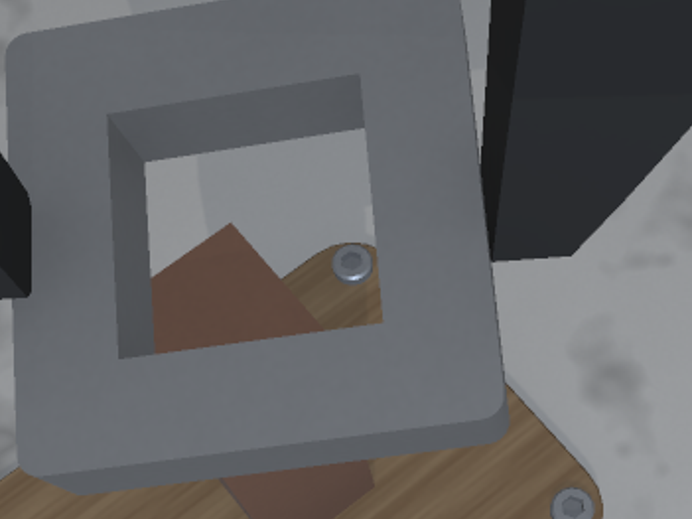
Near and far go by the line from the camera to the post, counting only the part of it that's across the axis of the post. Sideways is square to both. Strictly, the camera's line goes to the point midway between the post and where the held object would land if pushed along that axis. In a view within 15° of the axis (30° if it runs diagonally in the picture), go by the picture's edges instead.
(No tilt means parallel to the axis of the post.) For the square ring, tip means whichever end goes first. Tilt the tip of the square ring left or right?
Left
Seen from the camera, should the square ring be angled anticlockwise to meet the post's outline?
Yes
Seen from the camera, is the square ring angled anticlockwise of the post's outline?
No
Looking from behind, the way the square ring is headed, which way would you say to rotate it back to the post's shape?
Counterclockwise.
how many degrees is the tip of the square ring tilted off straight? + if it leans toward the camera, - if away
-4°
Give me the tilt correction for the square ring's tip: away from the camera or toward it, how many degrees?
Toward the camera, 4°
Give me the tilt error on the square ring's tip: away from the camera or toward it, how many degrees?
Away from the camera, 4°
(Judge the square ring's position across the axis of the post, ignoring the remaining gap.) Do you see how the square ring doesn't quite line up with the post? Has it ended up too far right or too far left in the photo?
It's ended up too far right.
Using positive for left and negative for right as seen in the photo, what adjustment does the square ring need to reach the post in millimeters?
+7.1 mm
